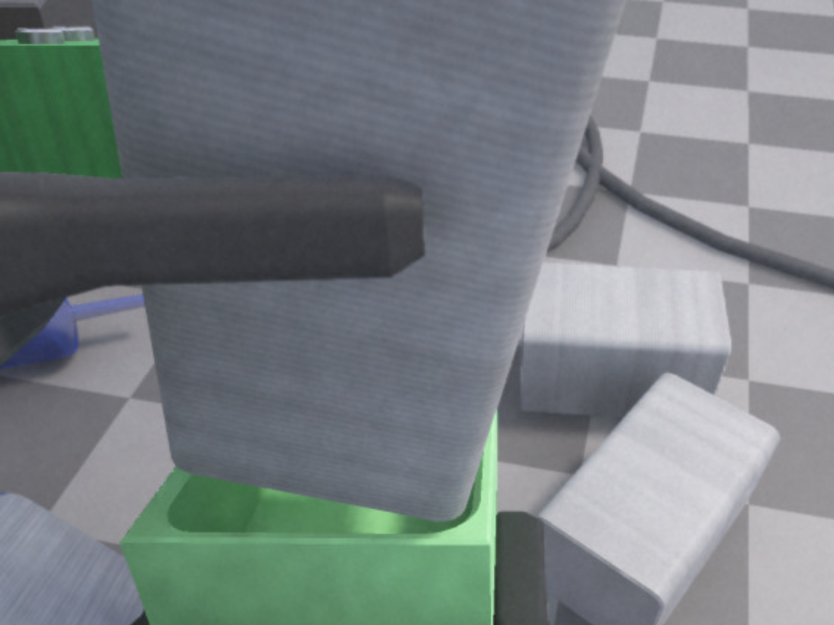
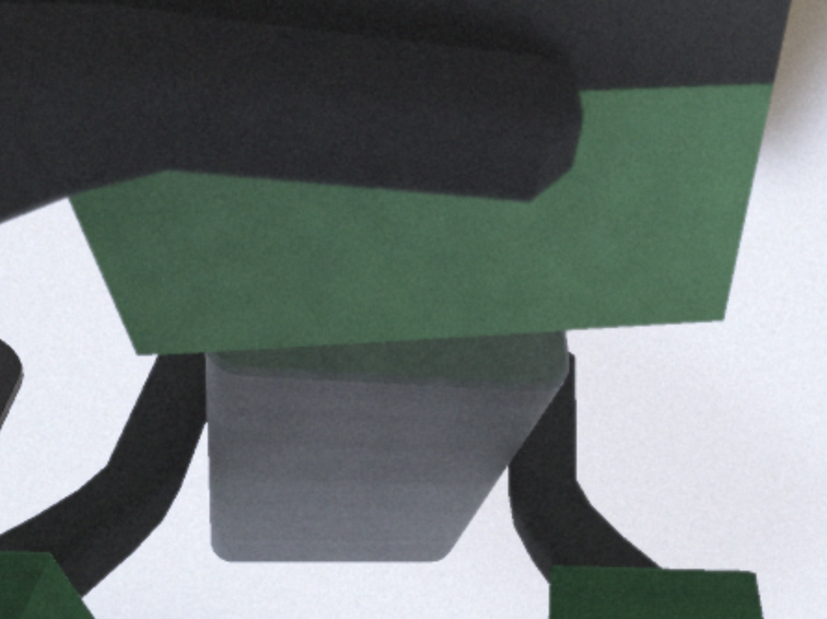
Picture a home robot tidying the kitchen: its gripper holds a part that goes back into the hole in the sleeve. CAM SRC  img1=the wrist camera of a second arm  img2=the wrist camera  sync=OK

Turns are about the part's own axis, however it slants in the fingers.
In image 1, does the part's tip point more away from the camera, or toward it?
away
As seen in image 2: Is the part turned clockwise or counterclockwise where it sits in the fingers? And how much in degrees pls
counterclockwise, 6.5°
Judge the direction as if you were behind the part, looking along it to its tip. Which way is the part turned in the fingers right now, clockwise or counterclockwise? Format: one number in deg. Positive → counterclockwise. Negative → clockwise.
-6.5
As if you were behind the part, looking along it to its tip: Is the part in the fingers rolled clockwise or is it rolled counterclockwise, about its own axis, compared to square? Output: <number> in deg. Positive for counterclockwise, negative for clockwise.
-6.5
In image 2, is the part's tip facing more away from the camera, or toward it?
toward
